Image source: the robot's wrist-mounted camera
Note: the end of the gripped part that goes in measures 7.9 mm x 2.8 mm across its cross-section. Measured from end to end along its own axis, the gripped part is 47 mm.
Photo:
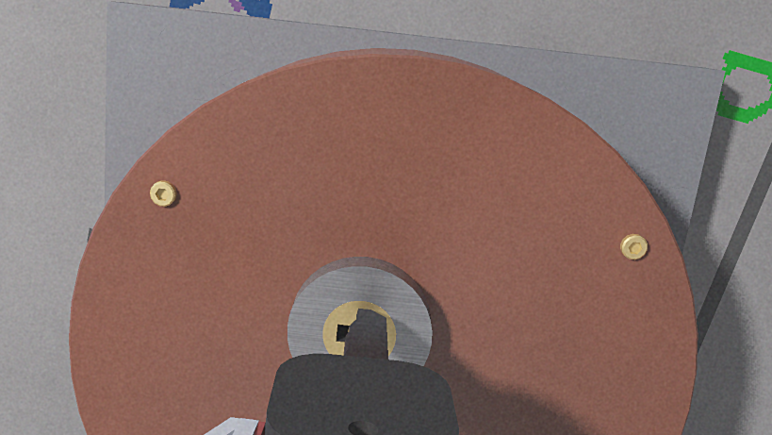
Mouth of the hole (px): (359, 335)
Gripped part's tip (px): (363, 315)
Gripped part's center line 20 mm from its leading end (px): (363, 366)
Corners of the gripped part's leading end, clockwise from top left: (358, 308), (371, 309), (369, 323), (356, 322)
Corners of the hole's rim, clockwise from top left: (337, 324), (383, 329), (381, 346), (335, 341)
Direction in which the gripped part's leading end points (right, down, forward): [0.00, -0.29, 0.96]
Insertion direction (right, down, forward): [0.03, -0.27, 0.96]
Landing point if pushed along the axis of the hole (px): (364, 312)
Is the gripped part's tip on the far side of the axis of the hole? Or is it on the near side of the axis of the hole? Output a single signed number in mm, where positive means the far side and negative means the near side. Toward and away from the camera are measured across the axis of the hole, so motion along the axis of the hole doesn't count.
-4.7
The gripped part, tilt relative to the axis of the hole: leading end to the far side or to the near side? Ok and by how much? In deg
0.9 degrees to the near side
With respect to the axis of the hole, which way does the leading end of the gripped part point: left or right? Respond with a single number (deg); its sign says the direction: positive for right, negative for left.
-1.7
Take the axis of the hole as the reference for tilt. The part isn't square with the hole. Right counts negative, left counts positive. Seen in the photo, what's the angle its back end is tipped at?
-1.7°
